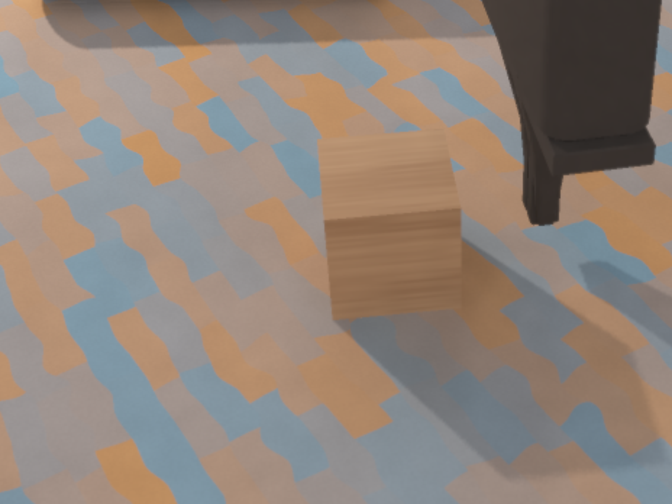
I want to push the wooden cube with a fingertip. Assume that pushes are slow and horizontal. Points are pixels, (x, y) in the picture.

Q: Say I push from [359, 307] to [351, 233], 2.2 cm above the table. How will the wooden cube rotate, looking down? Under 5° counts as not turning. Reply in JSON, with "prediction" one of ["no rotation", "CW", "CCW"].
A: {"prediction": "CW"}
